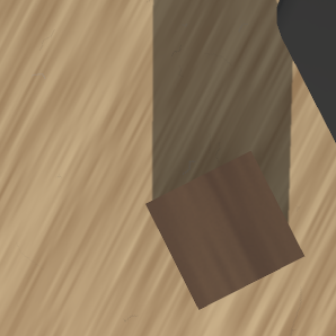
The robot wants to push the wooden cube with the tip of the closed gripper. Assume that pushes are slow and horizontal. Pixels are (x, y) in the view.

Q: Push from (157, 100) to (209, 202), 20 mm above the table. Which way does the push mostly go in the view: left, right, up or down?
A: down

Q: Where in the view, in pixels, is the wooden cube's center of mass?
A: (222, 229)

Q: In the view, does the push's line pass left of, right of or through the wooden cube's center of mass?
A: Through it

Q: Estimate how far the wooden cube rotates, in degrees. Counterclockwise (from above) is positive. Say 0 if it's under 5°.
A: 0
